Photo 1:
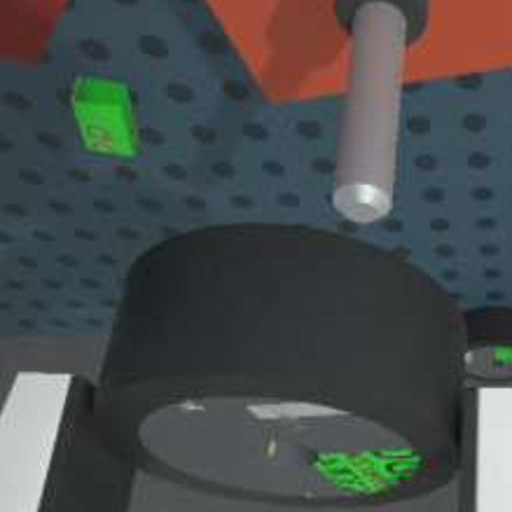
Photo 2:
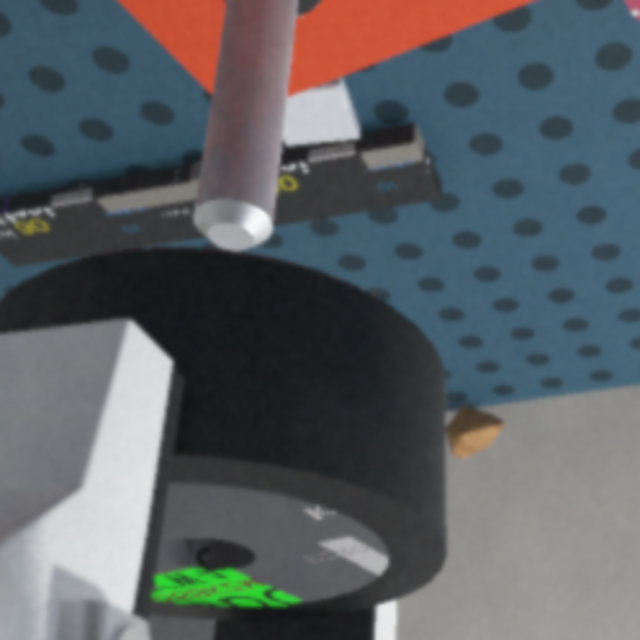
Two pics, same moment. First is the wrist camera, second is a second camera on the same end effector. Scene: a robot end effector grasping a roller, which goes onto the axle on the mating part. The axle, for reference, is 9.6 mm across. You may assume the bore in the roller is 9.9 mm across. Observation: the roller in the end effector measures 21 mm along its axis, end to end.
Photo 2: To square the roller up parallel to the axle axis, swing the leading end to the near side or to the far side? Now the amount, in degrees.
near side, 1.1°
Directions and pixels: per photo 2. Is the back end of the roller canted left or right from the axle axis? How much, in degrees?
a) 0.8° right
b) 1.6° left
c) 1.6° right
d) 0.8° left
c
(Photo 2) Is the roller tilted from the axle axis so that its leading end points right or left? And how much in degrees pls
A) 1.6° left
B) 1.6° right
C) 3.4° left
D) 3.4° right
A
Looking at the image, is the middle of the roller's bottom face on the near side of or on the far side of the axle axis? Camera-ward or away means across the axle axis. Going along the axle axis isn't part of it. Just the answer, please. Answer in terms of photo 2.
near side
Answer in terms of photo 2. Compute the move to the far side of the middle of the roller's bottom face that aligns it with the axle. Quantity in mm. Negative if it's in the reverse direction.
7.8
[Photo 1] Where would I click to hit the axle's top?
x=361, y=212
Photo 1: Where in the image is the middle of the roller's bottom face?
x=301, y=322
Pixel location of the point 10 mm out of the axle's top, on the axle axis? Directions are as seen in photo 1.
x=355, y=264
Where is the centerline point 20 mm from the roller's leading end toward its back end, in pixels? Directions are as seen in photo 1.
x=283, y=449
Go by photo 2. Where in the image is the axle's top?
x=231, y=236
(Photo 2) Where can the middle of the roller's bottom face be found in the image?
x=223, y=375
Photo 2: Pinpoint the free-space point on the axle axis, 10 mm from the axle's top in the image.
x=222, y=305
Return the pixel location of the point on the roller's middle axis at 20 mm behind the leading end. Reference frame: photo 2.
x=207, y=548
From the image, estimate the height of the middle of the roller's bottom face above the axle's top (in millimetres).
23.4 mm
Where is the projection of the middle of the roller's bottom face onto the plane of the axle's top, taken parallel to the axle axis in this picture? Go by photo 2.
x=246, y=200
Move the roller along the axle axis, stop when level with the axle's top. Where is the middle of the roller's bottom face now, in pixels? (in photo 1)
x=318, y=192
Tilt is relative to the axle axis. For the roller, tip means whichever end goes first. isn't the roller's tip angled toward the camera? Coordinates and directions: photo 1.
no
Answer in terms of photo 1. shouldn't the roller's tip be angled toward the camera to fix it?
yes
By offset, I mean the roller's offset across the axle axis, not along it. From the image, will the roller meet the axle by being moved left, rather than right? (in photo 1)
No
